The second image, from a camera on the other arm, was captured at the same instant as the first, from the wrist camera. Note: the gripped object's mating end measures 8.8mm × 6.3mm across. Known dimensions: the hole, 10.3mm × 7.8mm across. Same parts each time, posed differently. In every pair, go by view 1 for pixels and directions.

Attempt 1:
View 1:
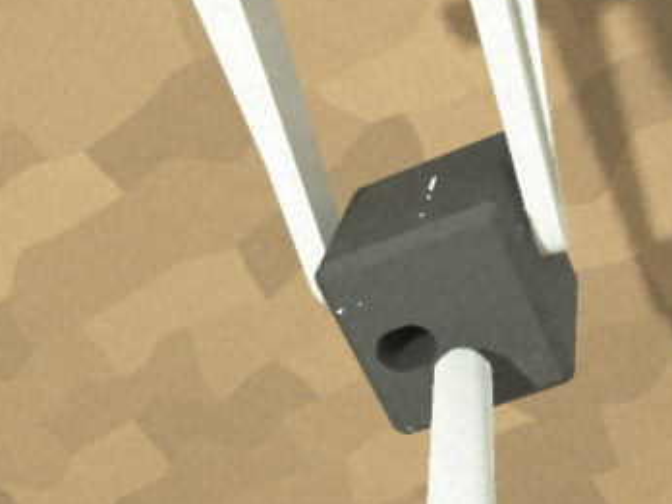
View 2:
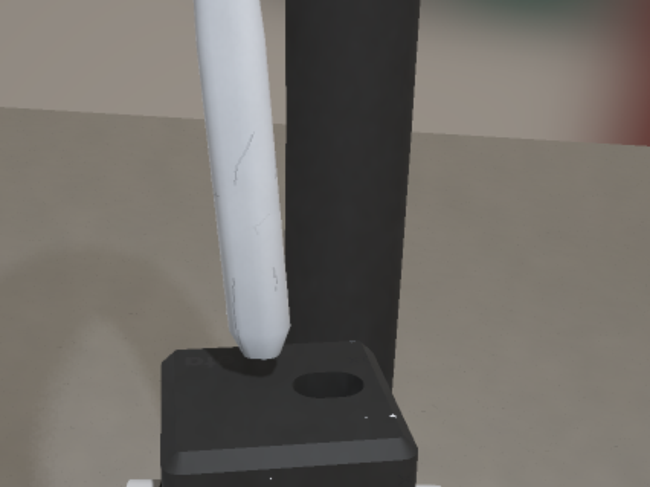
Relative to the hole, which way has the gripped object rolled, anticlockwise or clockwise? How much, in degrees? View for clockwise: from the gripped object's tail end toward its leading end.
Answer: 25° clockwise
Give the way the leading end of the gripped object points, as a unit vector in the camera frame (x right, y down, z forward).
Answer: [0.00, -0.53, 0.85]

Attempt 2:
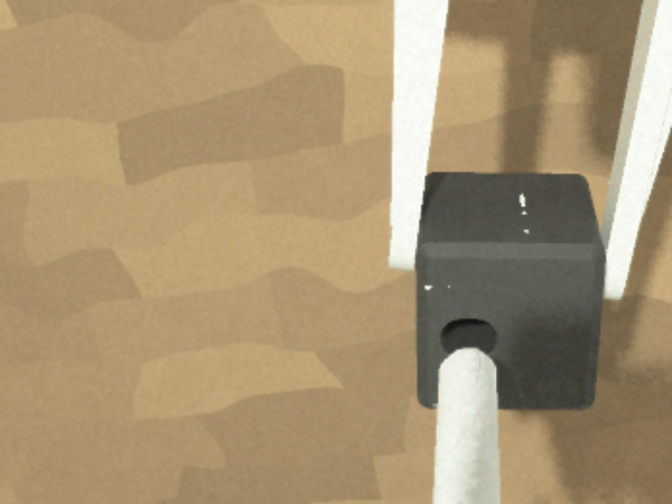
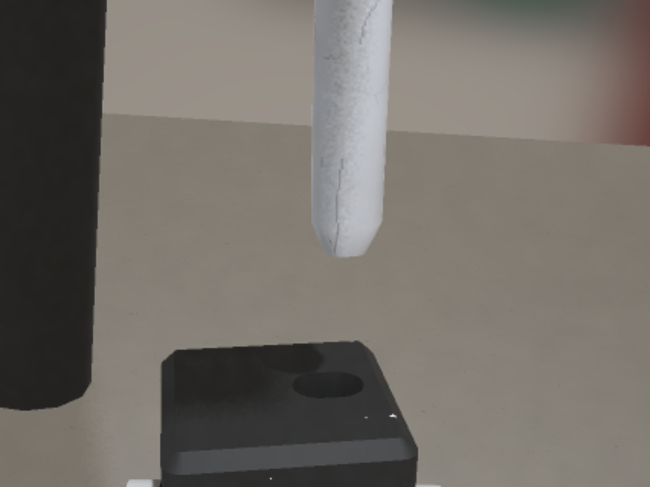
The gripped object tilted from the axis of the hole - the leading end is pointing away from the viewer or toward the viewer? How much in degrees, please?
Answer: 0°
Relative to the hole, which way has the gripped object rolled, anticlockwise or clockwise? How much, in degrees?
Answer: 8° anticlockwise
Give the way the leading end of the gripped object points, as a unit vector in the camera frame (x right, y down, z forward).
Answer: [0.00, -0.53, 0.85]

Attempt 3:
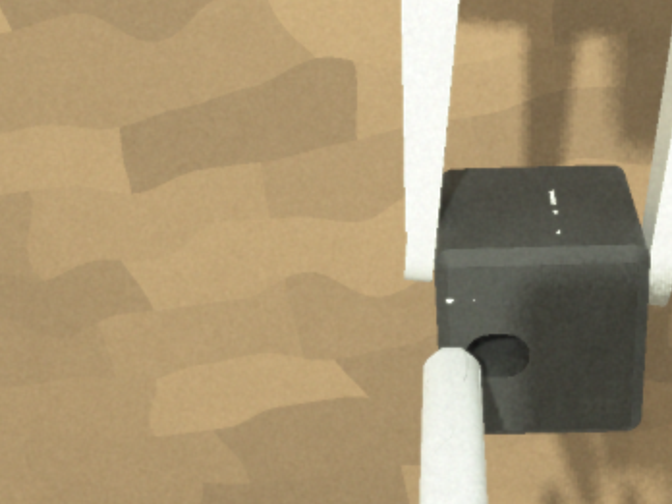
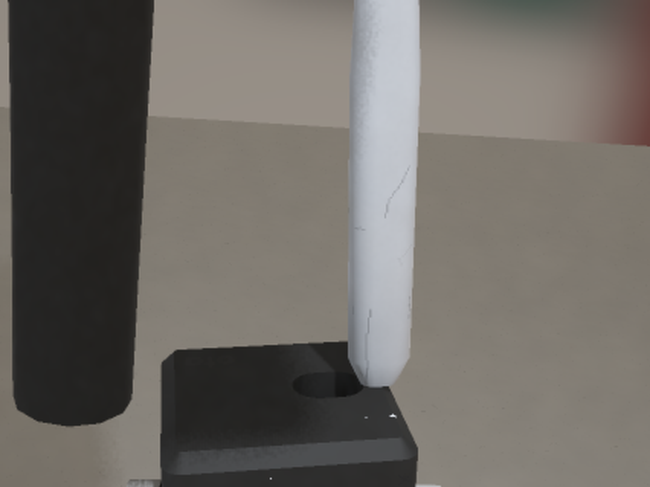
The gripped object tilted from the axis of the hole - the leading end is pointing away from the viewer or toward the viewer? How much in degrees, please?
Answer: 0°
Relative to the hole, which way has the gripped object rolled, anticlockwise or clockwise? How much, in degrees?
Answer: 2° clockwise
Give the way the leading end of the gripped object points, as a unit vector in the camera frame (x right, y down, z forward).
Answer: [-0.02, -0.53, 0.85]

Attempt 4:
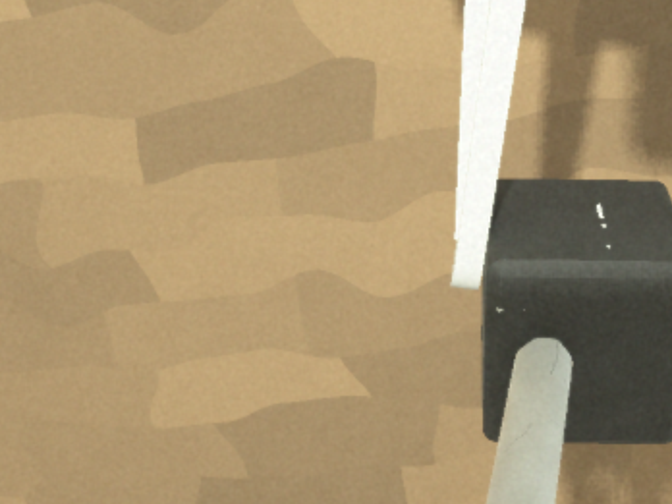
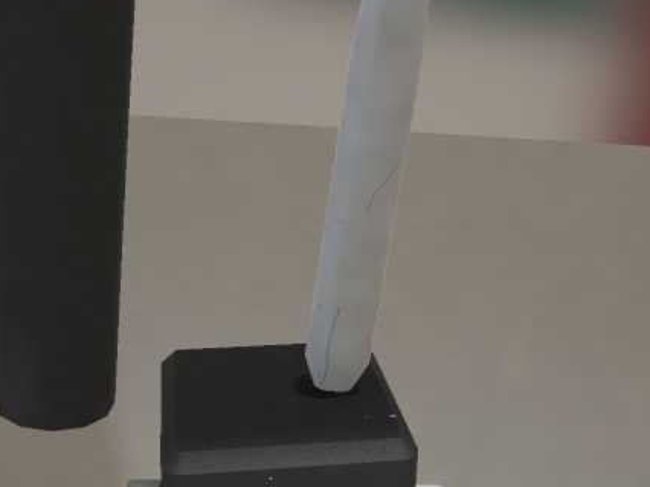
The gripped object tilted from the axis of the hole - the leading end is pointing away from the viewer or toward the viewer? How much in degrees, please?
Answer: 1° toward
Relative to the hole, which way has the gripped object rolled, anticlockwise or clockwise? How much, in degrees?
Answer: 2° anticlockwise
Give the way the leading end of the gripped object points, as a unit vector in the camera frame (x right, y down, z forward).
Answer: [0.13, -0.56, 0.82]

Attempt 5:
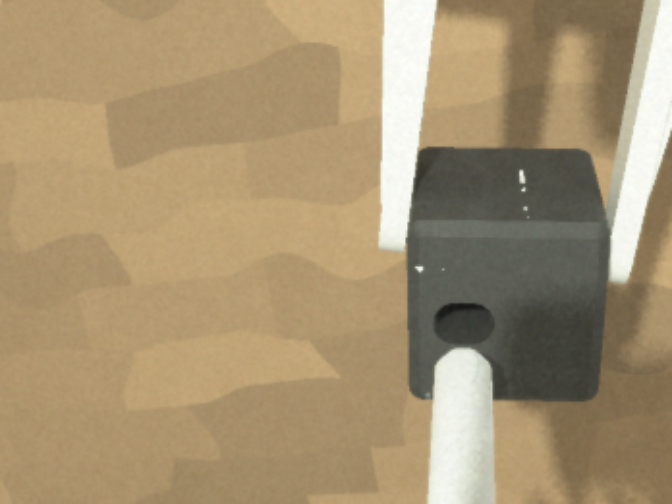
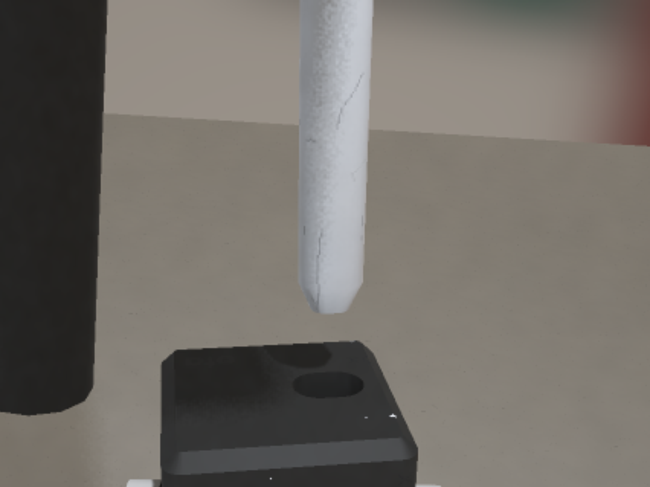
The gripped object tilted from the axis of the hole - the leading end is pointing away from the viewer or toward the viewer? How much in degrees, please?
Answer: 0°
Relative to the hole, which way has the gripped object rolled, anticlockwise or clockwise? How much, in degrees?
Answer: 0°
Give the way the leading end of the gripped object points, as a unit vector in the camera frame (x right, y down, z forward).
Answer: [0.00, -0.53, 0.85]

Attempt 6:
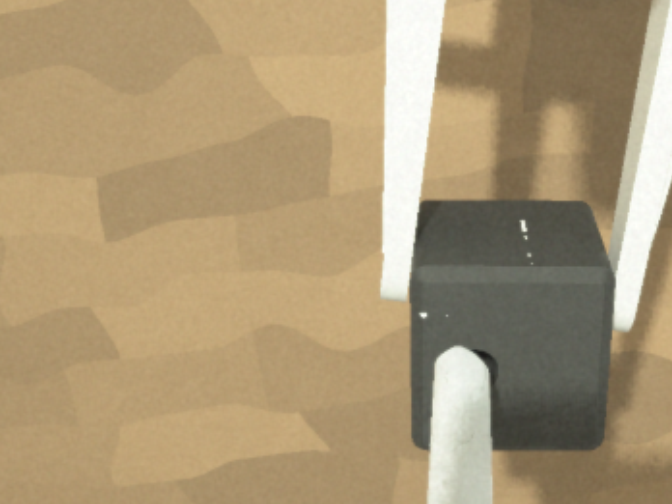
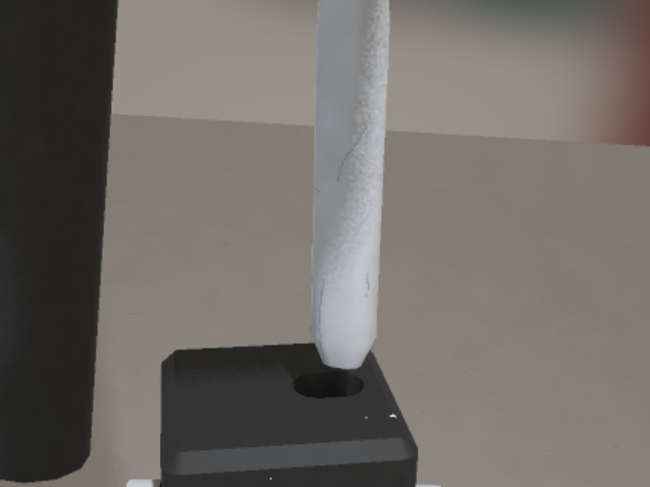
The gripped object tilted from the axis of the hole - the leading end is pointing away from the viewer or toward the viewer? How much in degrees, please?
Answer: 4° toward
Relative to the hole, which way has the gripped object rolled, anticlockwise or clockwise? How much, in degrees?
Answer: 31° clockwise
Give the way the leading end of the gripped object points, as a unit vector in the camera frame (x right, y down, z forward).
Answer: [0.00, -0.53, 0.85]
